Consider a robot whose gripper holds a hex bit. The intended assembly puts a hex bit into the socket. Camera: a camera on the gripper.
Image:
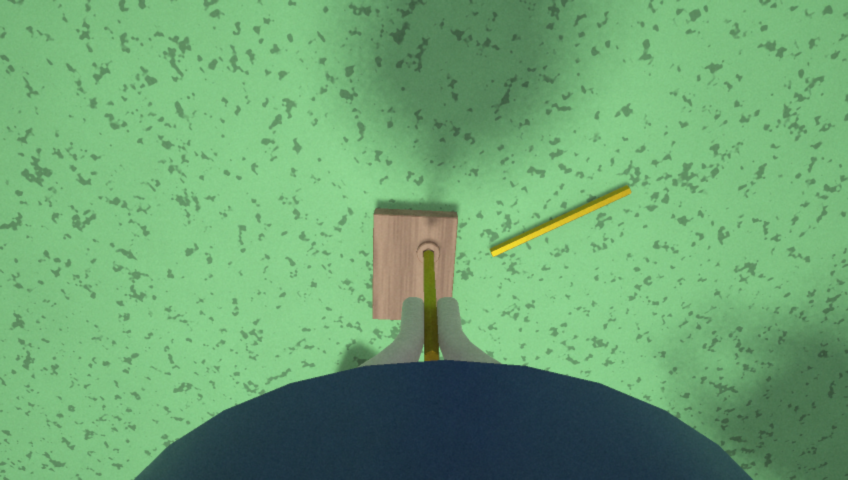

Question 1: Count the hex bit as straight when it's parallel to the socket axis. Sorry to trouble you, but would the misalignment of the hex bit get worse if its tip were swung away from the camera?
No

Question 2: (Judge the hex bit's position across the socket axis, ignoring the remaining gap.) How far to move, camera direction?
6 mm away from the camera.

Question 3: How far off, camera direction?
6 mm too close to the camera.

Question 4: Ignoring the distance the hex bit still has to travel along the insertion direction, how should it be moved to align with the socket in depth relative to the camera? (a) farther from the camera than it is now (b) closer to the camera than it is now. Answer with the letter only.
a
